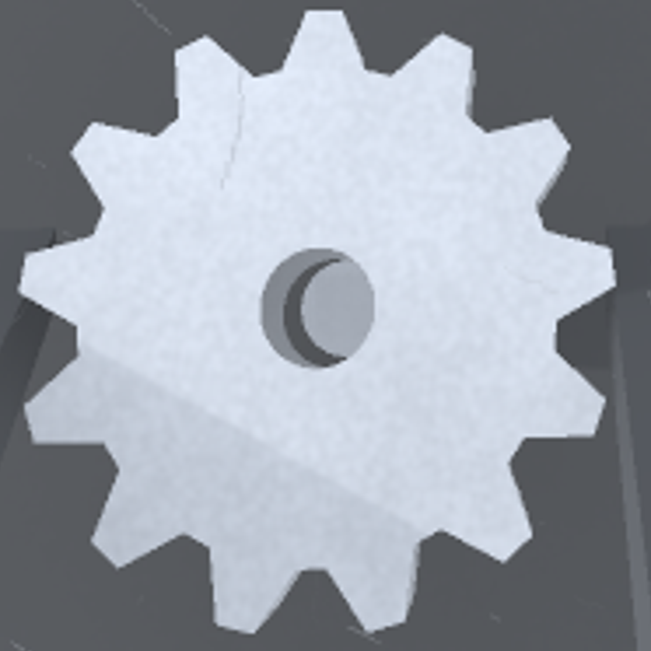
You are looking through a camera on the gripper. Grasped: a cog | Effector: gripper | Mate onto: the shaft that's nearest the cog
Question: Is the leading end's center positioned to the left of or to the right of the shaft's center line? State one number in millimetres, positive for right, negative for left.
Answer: 0

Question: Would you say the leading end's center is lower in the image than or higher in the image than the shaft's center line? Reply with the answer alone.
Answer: lower

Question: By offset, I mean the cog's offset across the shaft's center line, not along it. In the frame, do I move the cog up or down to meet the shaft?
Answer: up

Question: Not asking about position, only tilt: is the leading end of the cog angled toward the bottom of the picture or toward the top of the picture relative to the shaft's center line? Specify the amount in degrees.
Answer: 0°

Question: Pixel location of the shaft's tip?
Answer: (346, 307)

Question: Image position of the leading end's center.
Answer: (335, 313)

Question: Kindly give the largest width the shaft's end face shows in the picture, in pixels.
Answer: 68 px

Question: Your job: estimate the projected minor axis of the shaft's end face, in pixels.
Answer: 64 px

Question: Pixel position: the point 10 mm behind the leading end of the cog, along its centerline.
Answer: (323, 309)

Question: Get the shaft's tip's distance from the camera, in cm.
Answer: 14.9 cm

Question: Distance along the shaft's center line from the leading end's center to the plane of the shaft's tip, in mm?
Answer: Unclear from nearly end-on: roughly 0 to 14 mm. A side view would settle it.

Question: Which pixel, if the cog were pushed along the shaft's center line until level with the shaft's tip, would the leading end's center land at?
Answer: (345, 316)
